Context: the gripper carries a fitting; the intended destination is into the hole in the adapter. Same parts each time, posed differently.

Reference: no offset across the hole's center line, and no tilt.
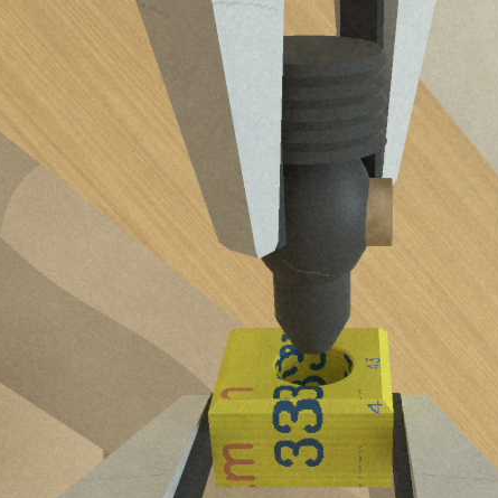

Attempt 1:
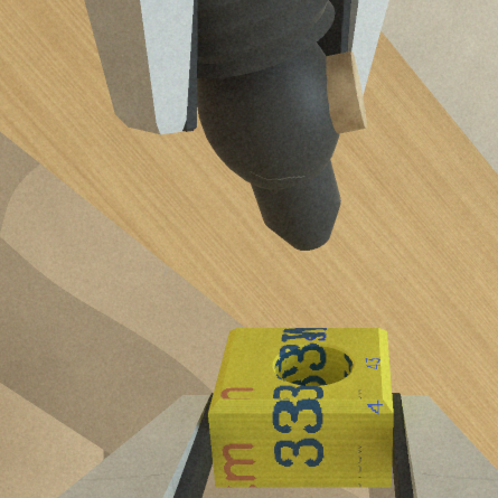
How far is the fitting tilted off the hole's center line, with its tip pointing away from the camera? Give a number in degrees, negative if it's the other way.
15

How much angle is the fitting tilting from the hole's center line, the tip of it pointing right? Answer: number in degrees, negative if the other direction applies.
12
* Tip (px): (310, 237)
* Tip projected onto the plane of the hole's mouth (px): (313, 358)

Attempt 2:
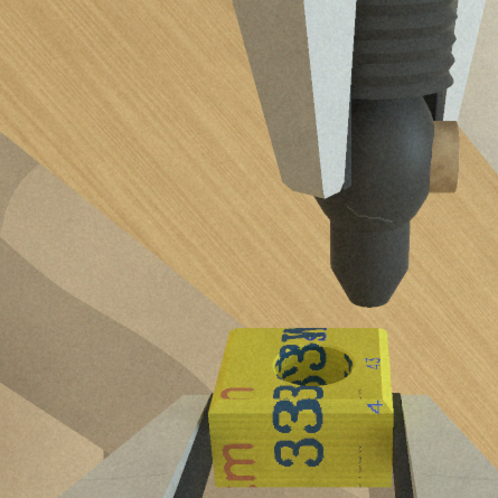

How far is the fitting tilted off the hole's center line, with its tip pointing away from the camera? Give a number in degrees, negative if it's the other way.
0

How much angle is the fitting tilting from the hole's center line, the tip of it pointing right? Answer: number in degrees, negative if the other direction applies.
0
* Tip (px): (369, 298)
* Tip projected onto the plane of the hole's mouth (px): (368, 364)

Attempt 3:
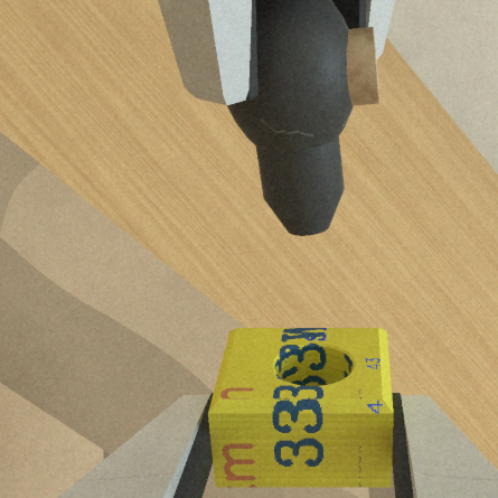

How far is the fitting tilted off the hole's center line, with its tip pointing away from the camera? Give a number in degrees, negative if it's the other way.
-2

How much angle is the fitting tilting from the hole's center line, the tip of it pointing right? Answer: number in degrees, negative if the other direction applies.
5
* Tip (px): (308, 228)
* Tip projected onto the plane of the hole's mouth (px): (312, 363)

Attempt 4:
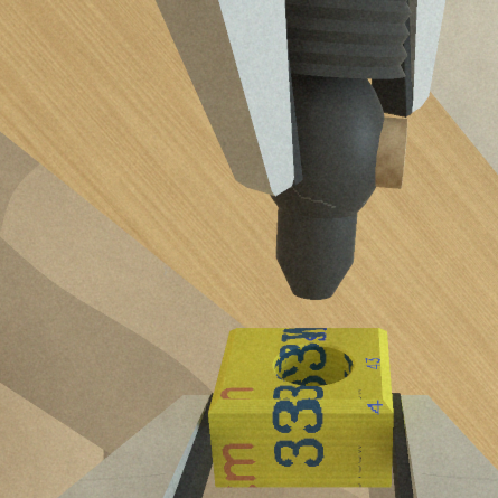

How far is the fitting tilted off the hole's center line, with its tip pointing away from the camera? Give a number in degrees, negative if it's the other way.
-7

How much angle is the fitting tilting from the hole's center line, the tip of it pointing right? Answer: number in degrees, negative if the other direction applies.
-5
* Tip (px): (312, 292)
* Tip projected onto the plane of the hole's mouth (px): (314, 364)

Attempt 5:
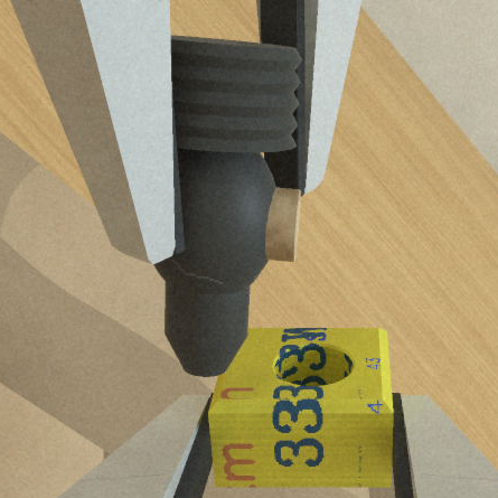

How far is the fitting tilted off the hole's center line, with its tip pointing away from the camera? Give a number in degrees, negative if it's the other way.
-8

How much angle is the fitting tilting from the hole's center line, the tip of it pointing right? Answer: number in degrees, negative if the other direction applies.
-6
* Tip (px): (205, 368)
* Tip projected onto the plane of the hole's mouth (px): (208, 403)

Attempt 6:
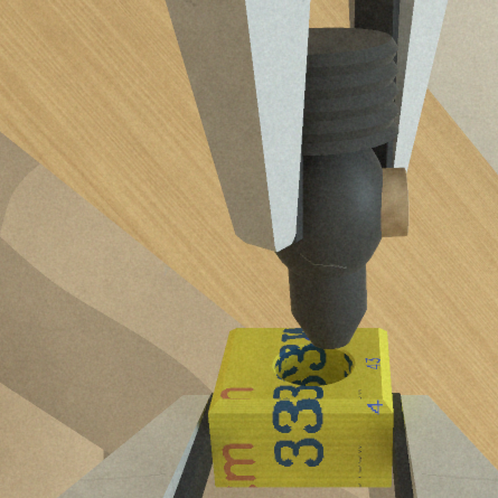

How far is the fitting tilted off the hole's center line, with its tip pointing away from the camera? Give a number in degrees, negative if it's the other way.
-1

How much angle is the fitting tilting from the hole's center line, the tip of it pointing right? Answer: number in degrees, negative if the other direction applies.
2
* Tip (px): (330, 339)
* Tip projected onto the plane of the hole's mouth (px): (331, 365)

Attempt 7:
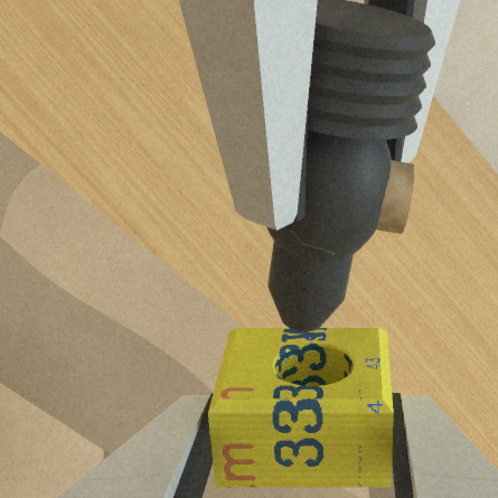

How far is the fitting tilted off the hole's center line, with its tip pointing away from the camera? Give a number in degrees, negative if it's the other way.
2

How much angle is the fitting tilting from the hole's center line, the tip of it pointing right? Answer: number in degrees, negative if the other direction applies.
-10
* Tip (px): (301, 320)
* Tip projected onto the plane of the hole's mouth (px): (303, 371)
